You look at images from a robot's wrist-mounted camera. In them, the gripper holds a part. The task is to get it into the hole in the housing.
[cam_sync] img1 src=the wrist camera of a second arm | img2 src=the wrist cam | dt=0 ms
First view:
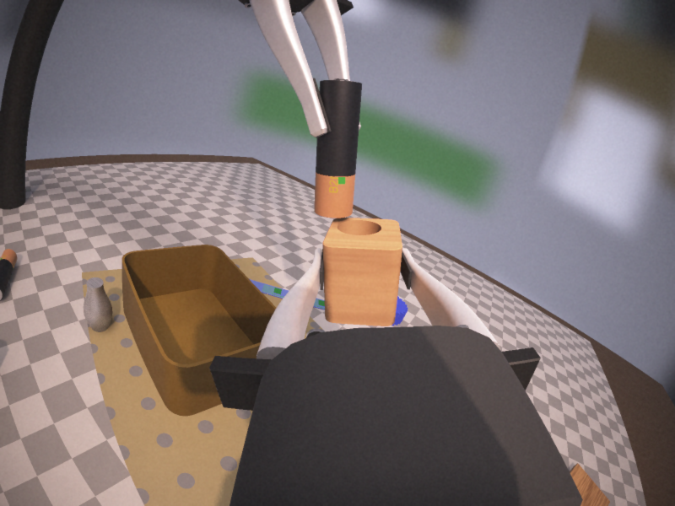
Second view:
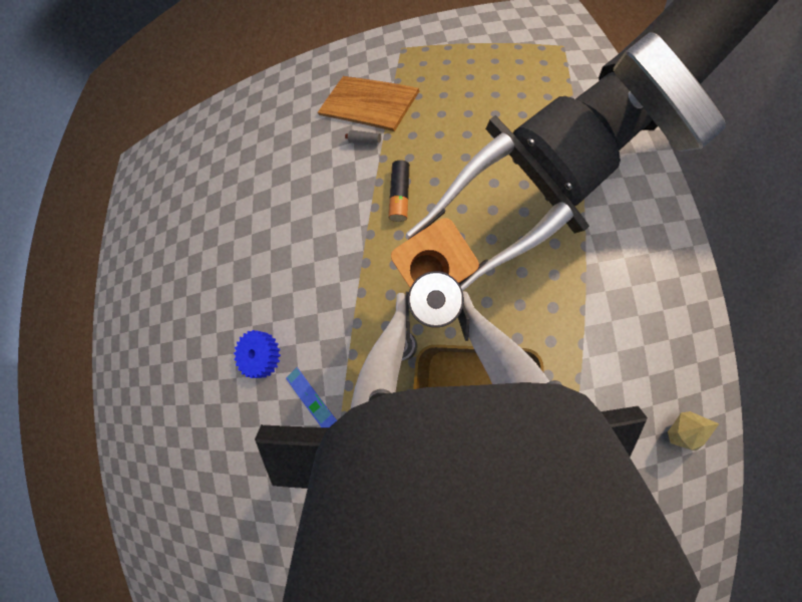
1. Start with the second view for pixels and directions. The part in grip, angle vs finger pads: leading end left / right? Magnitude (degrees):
right, 1°

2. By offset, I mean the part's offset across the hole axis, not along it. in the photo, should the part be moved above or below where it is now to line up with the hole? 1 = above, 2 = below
1

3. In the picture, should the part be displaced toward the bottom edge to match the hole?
No

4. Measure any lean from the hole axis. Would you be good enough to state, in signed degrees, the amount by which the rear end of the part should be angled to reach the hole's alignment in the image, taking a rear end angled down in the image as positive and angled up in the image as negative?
+4°

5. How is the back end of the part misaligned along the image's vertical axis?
Tilted up
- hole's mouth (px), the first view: [359, 227]
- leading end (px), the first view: [333, 212]
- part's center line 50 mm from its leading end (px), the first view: [338, 120]
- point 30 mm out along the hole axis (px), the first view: [360, 169]
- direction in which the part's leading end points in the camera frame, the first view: [-0.06, 0.89, 0.46]
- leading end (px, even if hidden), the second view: [428, 302]
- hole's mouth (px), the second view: [429, 269]
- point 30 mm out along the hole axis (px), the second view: [433, 267]
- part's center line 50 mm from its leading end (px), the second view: [433, 300]
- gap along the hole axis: 4.3 mm
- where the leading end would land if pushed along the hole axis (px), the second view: [428, 302]
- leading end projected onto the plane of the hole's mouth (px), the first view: [333, 219]

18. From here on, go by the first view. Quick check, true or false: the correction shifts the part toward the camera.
True

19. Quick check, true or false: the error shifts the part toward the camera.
False
